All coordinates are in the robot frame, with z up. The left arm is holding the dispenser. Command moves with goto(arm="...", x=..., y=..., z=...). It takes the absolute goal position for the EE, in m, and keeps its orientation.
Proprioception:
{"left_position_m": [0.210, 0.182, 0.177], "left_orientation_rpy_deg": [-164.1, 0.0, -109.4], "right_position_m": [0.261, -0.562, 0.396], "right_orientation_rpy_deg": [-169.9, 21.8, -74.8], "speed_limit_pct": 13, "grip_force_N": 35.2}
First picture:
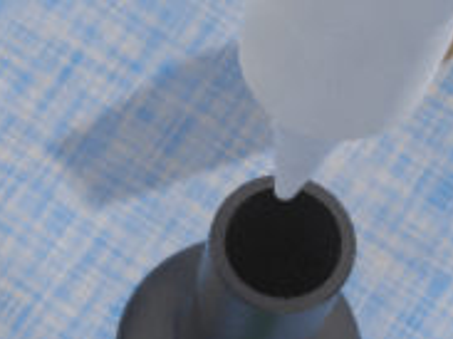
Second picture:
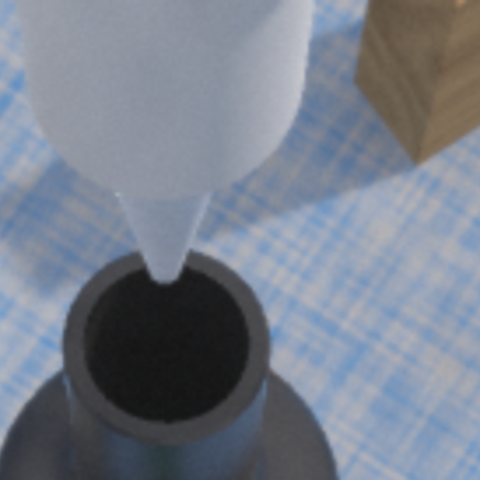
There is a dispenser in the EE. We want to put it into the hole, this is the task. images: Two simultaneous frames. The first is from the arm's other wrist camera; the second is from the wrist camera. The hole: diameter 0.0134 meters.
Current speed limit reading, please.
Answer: 13%
